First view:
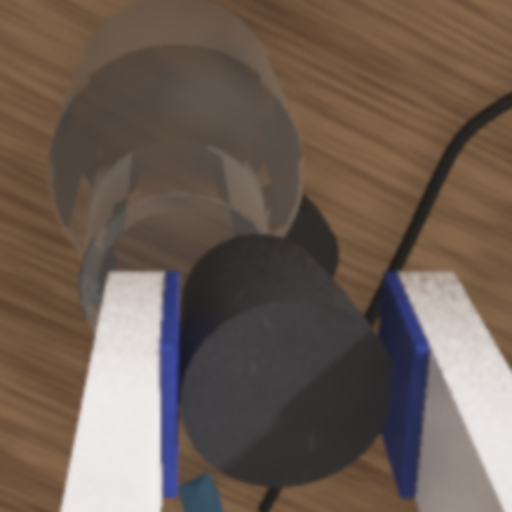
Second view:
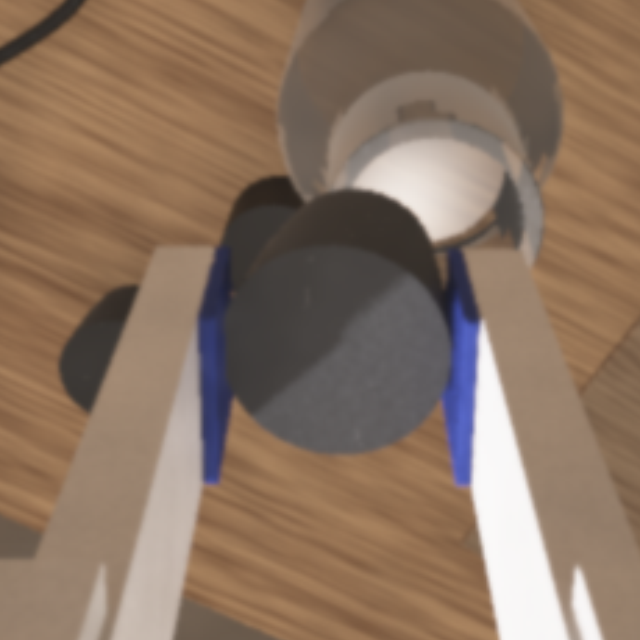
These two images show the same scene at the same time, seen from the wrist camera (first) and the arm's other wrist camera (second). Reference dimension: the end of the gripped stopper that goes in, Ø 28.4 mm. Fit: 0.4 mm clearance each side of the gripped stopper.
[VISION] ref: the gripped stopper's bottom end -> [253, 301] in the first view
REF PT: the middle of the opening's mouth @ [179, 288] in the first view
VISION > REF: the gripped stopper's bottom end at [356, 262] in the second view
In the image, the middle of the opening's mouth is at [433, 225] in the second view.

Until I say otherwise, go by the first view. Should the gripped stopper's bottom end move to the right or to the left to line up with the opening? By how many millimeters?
left, 12.5 mm

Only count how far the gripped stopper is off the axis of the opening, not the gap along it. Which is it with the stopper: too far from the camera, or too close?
Too close to the camera, 1.1 mm.

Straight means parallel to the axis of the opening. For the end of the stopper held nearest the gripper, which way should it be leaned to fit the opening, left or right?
left

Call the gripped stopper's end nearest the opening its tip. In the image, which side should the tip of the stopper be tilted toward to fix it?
Right

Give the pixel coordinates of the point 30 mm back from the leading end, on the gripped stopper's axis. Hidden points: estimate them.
[286, 392]

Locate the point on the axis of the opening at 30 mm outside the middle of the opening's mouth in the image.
[181, 371]

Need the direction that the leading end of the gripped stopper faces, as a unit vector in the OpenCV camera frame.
[-0.08, -0.38, 0.92]

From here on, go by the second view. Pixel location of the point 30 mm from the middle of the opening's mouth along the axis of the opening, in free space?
[443, 301]

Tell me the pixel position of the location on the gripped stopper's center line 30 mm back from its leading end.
[335, 349]

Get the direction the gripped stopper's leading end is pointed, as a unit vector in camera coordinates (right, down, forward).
[0.10, -0.34, 0.94]

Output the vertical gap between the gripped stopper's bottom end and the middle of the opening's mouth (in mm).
10.7 mm

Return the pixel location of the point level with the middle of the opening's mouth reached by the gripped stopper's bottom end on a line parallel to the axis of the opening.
[357, 238]

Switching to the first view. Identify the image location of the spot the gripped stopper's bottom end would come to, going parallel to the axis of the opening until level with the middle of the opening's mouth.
[248, 275]

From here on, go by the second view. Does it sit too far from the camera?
Yes.
